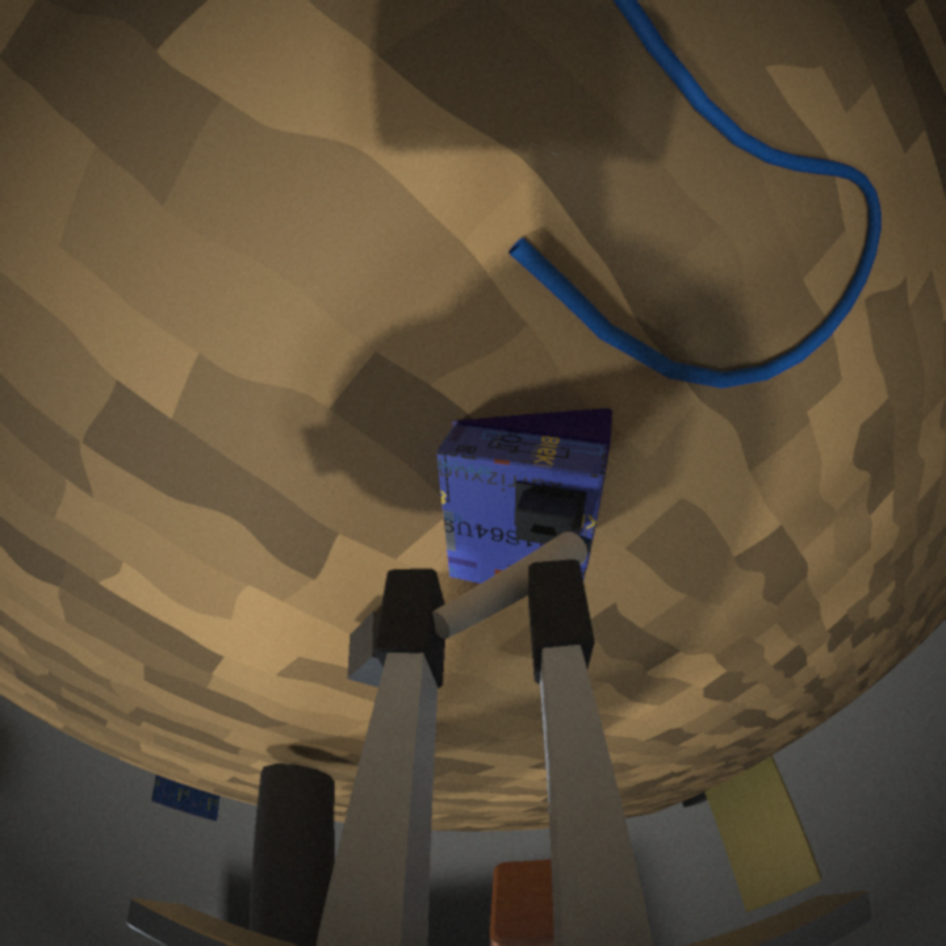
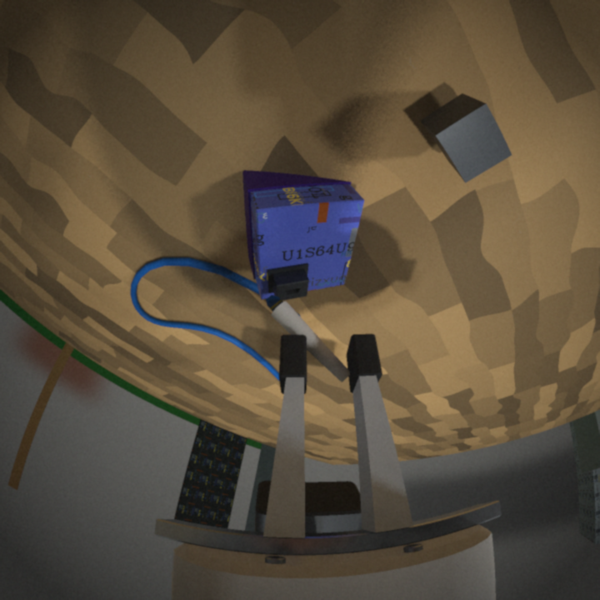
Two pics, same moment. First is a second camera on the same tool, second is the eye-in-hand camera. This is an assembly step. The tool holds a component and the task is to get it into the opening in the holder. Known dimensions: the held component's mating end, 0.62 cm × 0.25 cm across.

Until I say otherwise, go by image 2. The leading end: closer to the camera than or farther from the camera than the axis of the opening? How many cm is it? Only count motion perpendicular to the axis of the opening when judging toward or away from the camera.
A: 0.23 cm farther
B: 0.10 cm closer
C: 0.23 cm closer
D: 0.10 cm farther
C

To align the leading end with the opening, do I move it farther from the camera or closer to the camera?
farther

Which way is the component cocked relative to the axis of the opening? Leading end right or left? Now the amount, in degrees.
25° left

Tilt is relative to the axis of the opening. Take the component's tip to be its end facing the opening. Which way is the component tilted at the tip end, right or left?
Left
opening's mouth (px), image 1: (543, 530)
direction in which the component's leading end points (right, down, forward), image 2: [-0.69, -0.69, 0.23]

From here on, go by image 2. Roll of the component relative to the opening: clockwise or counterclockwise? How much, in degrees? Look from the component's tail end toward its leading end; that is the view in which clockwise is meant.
5° counterclockwise

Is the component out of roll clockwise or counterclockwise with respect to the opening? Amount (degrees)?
5° counterclockwise
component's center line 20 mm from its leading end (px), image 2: (300, 331)

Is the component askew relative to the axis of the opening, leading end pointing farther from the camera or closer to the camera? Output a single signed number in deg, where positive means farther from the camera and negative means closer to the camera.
-21

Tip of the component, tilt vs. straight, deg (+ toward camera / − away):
21°
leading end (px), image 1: (586, 539)
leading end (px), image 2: (268, 297)
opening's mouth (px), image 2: (292, 291)
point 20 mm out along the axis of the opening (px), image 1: (526, 591)
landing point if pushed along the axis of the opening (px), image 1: (587, 537)
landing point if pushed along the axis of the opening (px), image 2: (268, 296)

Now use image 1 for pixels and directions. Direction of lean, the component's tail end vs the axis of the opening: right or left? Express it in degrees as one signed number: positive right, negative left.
-30
